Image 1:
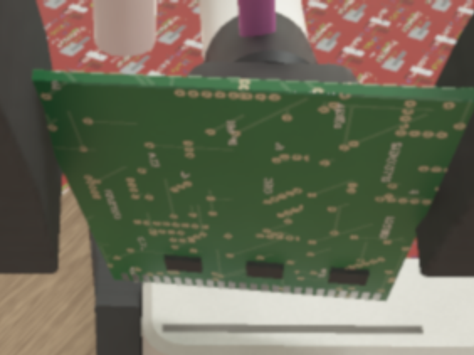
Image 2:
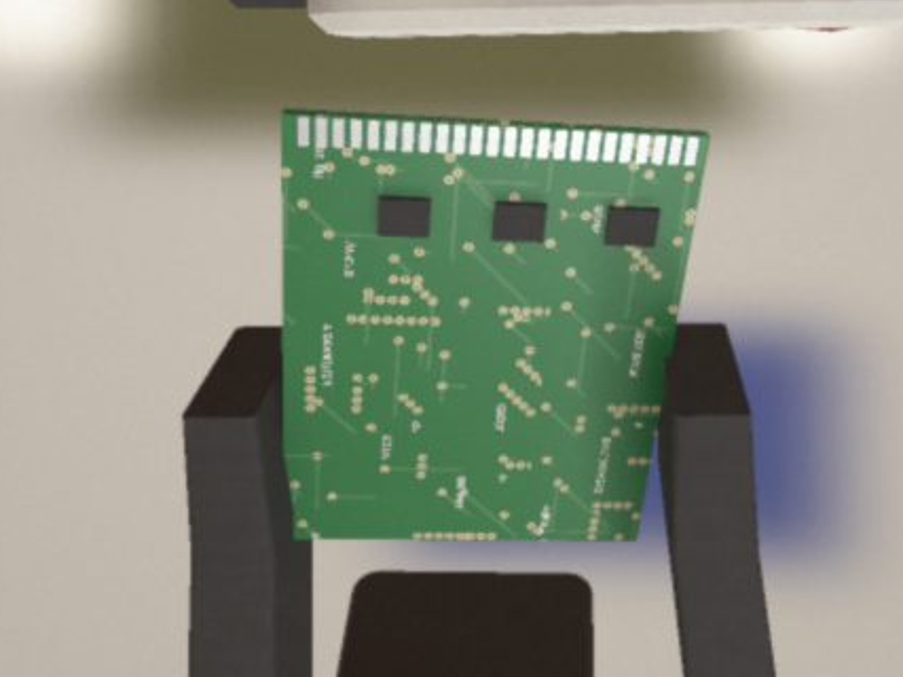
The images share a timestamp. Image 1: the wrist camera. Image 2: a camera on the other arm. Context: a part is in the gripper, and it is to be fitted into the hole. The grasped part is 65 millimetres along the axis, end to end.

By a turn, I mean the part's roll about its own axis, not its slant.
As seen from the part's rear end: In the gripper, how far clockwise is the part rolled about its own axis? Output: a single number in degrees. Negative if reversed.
7
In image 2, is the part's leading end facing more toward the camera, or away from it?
Toward
